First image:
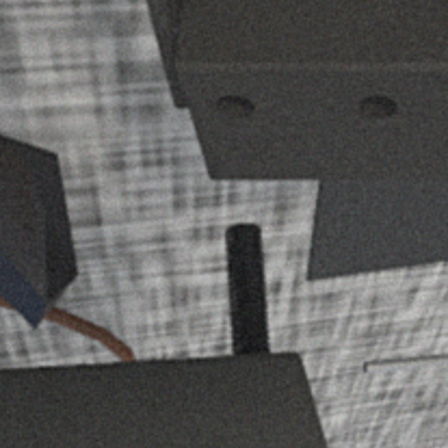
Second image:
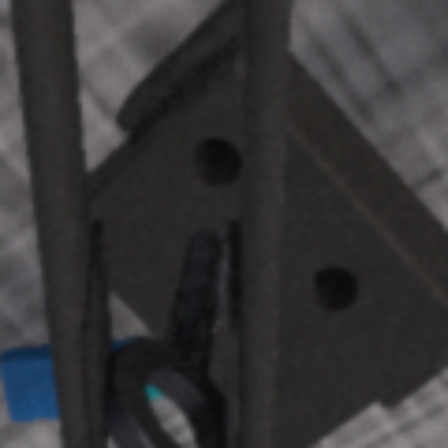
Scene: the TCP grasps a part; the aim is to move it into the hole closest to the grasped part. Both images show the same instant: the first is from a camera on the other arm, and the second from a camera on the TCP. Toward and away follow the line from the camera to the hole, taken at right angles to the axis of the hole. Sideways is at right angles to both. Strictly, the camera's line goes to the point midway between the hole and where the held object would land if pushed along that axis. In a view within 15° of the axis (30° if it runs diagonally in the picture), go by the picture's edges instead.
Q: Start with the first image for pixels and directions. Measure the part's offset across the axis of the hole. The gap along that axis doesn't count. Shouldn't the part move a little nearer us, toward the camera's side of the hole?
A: No

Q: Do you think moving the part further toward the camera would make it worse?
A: Yes

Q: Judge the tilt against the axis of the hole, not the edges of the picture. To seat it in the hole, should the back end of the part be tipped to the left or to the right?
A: left

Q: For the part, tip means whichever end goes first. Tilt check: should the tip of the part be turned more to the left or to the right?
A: right

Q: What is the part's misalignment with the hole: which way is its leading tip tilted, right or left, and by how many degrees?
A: Left, 8 degrees

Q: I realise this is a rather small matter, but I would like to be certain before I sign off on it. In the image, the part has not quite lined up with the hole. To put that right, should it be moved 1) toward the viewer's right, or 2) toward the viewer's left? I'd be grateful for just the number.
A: 2

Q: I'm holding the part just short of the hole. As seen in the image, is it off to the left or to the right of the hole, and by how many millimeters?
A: To the right, 2.9 mm
